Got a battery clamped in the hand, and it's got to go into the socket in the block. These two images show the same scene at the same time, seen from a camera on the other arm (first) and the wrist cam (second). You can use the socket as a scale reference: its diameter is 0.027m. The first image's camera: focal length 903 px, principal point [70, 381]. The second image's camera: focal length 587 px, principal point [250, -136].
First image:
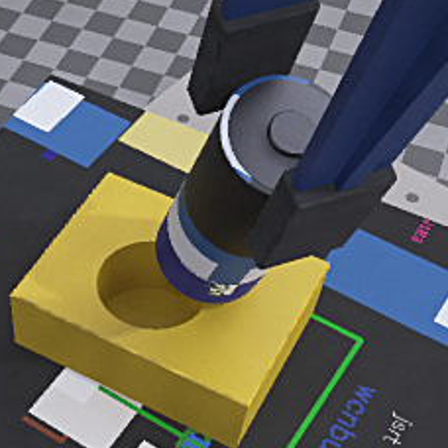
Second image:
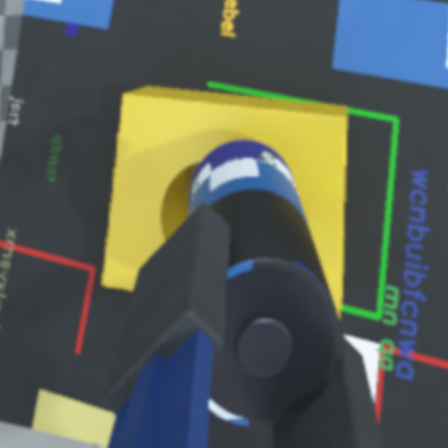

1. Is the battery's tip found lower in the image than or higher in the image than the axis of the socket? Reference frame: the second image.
Higher

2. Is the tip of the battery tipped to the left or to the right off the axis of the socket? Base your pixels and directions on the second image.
Left

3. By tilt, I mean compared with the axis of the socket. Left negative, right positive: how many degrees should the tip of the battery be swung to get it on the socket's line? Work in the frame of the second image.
15°

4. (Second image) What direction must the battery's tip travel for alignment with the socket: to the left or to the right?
Left

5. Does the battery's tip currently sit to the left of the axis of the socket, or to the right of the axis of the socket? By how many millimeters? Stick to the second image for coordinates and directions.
10.0 mm right

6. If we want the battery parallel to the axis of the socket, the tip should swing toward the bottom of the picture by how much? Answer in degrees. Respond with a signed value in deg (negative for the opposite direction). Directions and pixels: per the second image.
10

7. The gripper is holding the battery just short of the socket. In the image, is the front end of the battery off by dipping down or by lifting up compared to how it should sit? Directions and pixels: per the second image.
up

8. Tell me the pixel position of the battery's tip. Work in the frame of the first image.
[209, 252]

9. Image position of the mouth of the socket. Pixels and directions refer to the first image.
[152, 283]

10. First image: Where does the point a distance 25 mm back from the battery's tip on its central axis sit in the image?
[245, 201]

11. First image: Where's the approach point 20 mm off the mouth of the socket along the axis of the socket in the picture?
[159, 225]

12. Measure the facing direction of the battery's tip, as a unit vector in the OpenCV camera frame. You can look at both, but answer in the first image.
[-0.15, 0.28, 0.95]

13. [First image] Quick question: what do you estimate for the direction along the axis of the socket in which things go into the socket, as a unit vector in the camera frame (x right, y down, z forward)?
[0.01, 0.54, 0.84]

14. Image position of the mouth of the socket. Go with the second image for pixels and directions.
[210, 217]

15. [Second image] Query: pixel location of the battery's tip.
[242, 192]

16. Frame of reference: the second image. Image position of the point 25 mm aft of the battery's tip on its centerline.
[250, 252]

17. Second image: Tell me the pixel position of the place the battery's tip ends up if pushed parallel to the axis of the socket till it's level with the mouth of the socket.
[248, 184]

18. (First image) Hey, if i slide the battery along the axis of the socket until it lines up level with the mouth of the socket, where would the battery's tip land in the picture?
[205, 274]

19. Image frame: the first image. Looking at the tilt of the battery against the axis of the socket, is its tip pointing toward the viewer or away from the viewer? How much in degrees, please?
15° away

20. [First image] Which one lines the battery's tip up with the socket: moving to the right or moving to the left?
Left

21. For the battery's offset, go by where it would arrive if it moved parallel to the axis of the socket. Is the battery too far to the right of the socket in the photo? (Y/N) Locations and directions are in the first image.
Y
